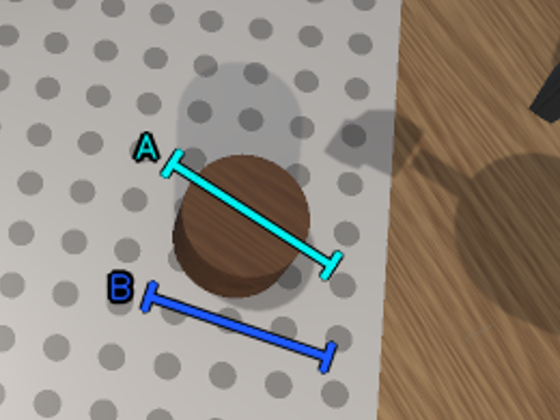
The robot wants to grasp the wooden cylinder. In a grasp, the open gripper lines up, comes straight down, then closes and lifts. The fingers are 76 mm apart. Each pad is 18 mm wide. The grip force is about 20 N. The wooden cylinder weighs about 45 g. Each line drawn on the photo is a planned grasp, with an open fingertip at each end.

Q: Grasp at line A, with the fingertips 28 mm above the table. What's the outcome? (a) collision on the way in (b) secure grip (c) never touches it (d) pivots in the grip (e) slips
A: b
